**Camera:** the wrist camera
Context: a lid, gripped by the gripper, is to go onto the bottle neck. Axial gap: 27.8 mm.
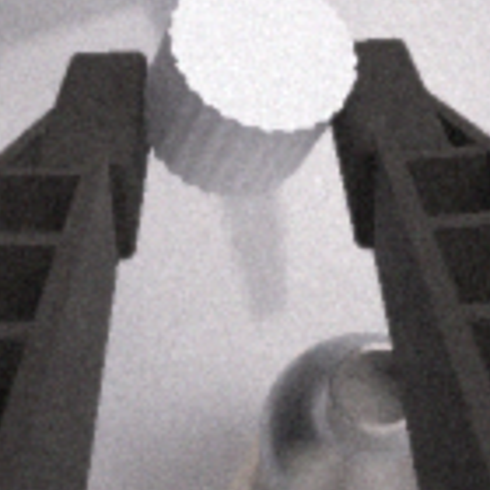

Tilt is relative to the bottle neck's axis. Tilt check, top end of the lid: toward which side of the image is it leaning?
Right
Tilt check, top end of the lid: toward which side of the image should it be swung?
Left
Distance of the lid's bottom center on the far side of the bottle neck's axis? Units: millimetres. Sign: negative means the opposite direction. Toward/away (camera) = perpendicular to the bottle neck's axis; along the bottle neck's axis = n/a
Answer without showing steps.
19.2
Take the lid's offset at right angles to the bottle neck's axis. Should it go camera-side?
Yes.
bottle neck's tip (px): [380, 387]
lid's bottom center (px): [225, 118]
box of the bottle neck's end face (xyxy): [330, 340, 429, 434]
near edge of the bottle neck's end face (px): [376, 434]
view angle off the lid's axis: 35°
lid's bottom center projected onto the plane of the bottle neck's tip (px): [231, 228]
